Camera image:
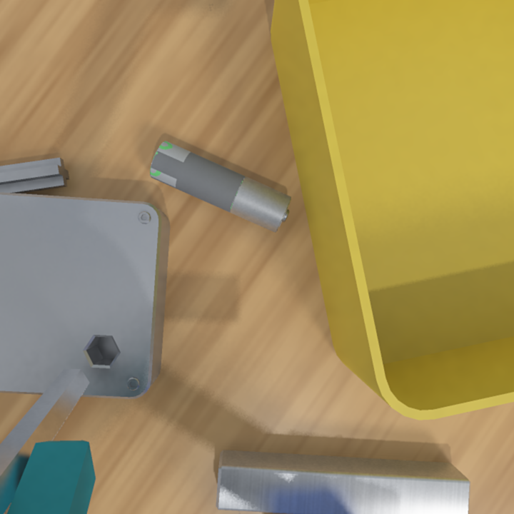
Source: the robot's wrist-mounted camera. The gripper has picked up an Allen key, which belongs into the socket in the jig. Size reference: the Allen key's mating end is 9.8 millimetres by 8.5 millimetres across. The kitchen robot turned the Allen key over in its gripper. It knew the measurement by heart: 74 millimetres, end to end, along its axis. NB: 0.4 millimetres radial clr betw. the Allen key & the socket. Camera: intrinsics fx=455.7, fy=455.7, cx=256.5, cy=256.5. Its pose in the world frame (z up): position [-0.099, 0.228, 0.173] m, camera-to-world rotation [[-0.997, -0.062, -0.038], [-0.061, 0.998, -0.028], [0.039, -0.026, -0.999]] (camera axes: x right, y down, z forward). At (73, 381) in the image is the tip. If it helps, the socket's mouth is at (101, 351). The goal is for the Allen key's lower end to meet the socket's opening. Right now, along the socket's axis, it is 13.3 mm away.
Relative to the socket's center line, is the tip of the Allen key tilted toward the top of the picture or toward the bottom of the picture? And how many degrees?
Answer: 10° up
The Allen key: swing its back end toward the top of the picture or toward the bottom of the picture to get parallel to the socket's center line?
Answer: up
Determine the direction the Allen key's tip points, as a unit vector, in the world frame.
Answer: [0.06, -0.17, -0.98]
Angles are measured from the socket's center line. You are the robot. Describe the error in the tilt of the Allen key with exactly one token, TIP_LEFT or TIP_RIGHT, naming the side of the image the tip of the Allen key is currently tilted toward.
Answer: TIP_LEFT
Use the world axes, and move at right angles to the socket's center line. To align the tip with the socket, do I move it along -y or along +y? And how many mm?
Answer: 7 mm -y
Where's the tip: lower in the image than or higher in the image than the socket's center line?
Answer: lower
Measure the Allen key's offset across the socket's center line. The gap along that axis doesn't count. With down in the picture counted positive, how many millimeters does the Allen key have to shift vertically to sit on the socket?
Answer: -7 mm
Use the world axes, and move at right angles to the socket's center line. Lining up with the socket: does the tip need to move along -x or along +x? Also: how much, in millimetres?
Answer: 4 mm -x
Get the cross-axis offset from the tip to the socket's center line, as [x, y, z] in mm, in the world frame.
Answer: [-4.0, -6.9, 0.0]
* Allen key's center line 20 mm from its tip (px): (49, 414)
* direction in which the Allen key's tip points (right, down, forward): [-0.09, -0.14, 0.99]
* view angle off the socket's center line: 19°
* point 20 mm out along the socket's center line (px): (80, 364)
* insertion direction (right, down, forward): [-0.04, 0.03, 1.00]
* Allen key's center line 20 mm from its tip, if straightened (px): (45, 401)
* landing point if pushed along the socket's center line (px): (88, 371)
